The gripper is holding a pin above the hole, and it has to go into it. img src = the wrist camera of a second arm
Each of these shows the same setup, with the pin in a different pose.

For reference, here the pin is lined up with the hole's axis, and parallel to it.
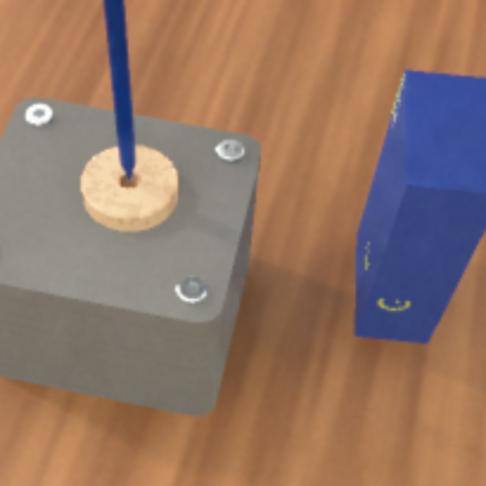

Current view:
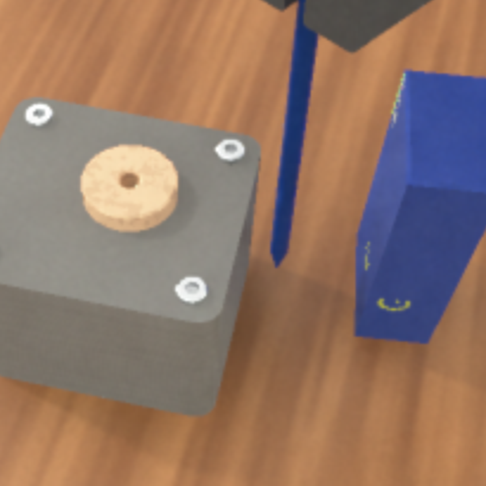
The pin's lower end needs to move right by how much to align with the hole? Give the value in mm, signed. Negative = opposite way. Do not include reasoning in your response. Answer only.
-25.3
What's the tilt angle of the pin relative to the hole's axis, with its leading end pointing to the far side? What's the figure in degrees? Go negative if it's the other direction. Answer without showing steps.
-3
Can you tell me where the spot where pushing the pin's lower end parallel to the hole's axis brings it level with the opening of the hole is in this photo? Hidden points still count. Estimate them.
(276, 267)

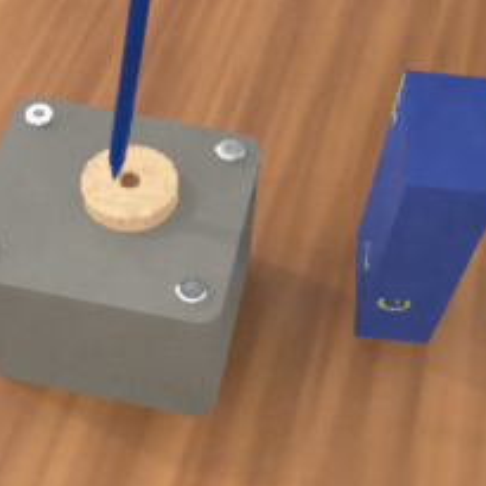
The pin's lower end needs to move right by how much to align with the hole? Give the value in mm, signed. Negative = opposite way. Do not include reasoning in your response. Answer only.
2.7
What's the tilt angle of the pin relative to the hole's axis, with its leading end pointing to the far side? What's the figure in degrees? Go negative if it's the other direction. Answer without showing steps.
-11
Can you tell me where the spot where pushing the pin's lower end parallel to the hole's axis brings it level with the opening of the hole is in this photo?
(114, 189)
